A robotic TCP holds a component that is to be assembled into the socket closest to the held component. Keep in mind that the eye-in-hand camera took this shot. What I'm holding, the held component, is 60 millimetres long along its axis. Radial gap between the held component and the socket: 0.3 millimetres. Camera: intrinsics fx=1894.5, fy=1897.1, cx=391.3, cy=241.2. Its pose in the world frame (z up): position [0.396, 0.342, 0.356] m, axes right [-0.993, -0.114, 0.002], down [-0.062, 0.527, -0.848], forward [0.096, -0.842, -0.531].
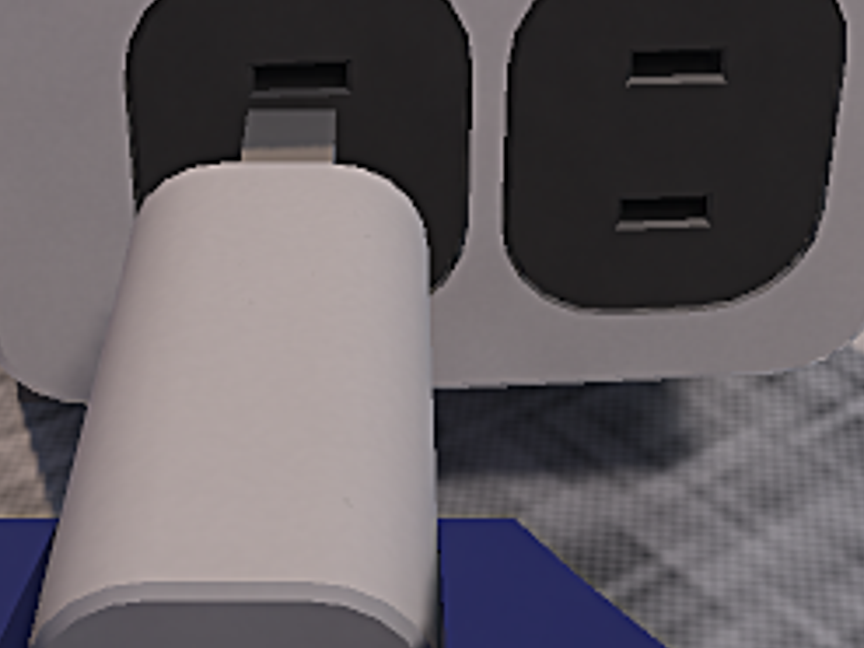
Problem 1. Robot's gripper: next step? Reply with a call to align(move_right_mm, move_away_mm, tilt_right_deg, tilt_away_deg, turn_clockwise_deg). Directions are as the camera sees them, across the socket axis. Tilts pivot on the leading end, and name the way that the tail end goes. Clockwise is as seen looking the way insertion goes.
align(0.8, -1.6, 4, 3, 0)

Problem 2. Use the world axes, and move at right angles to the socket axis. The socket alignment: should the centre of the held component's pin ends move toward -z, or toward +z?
+z

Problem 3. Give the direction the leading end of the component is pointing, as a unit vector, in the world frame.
[0.11, -0.99, -0.05]

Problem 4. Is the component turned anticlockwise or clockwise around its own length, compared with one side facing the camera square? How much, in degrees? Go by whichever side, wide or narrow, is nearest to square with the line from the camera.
Anticlockwise, 6.3 deg

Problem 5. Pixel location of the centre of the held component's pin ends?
(294, 195)

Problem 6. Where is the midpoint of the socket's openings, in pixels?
(301, 154)

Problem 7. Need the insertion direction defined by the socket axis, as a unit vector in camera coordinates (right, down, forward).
[-0.08, -0.53, 0.84]

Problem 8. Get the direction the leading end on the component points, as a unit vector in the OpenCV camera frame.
[0.00, -0.49, 0.87]

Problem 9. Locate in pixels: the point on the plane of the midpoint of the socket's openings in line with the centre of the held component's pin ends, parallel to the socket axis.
(292, 173)

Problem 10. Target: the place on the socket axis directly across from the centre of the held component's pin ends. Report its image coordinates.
(303, 176)
